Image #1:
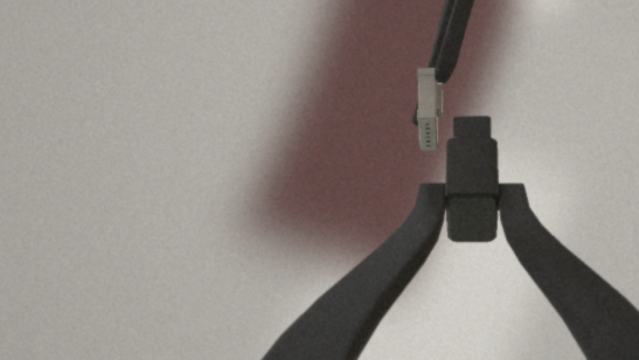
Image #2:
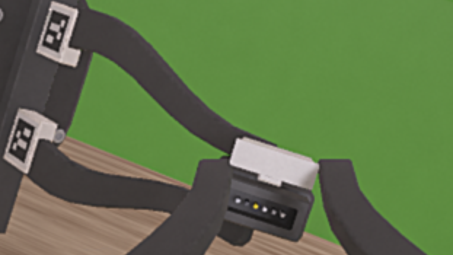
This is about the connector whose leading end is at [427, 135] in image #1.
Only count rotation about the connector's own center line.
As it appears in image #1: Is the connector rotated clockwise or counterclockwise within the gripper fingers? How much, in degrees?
18 deg counterclockwise
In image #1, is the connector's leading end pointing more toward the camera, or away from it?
toward
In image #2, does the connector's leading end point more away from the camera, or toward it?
away
